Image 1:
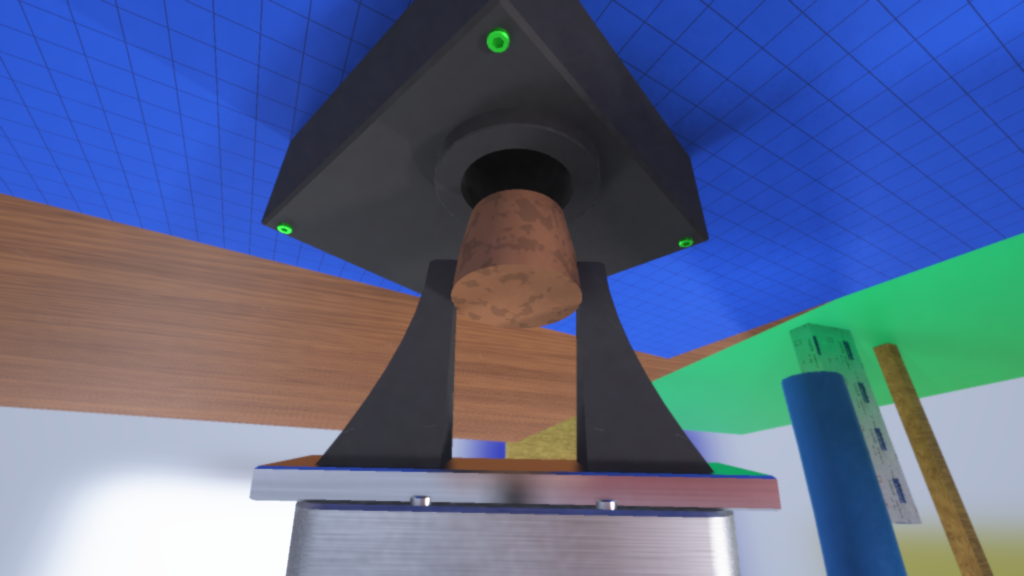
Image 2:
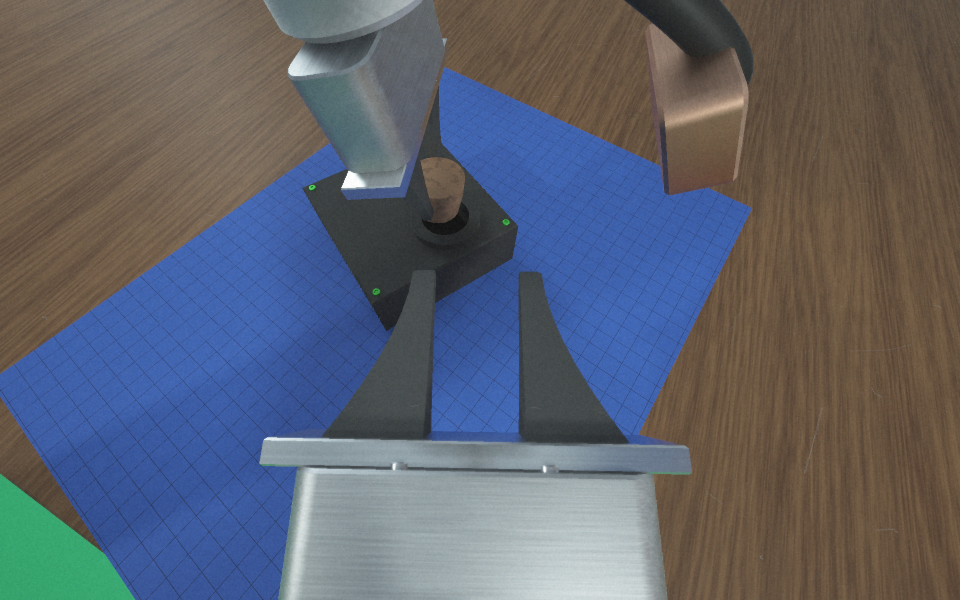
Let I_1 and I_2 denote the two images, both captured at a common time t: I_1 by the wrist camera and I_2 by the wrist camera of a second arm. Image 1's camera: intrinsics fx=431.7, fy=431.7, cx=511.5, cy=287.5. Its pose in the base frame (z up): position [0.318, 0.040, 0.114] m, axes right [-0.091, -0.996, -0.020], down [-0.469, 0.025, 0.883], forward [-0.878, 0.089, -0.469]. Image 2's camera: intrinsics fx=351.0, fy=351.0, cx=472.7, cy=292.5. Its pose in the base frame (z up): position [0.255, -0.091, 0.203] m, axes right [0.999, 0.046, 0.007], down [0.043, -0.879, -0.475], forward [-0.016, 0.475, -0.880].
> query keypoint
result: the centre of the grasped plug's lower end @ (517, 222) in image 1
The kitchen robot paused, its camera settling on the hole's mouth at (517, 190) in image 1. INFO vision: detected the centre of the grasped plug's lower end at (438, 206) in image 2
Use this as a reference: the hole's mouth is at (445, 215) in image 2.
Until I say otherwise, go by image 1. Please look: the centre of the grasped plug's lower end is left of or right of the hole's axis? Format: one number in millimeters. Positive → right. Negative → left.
0.3
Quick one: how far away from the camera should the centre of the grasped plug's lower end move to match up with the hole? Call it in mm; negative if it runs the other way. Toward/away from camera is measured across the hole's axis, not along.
-3.6
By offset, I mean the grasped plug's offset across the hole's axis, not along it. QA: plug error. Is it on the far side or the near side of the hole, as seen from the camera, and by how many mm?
Far side, 3.6 mm
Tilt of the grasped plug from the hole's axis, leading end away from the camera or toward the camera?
away
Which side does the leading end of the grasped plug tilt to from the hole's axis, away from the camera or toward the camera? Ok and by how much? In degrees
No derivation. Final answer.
away, 3 deg
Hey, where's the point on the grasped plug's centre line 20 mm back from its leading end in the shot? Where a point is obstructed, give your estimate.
(516, 290)
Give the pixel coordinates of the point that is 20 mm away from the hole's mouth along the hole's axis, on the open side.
(515, 257)
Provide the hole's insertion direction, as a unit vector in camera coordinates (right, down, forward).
[0.02, -0.88, 0.47]
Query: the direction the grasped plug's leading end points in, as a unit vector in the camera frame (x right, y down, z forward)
[0.02, -0.86, 0.51]
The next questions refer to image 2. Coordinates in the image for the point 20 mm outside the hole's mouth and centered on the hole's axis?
(442, 191)
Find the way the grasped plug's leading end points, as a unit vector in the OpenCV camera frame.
[-0.05, 0.47, 0.88]
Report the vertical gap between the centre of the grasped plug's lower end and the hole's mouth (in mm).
7.3 mm
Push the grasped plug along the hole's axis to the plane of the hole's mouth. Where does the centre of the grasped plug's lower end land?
(439, 215)
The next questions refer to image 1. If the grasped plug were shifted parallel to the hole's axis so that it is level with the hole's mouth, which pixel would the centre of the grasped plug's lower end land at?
(517, 199)
